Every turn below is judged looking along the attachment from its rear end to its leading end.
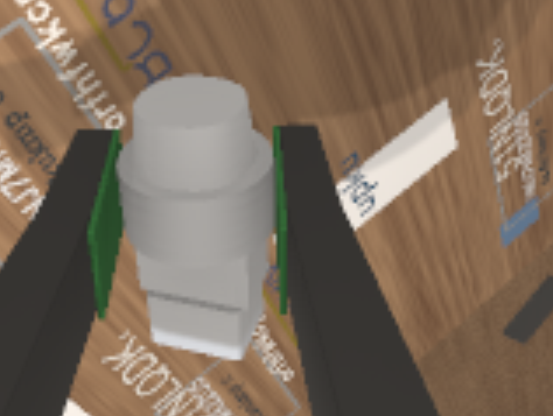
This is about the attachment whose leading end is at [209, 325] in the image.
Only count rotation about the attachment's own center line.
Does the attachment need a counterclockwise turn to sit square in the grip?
Yes
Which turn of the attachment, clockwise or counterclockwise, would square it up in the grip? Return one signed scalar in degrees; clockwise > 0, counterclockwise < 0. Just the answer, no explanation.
-19.4
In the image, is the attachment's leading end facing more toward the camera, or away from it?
Away
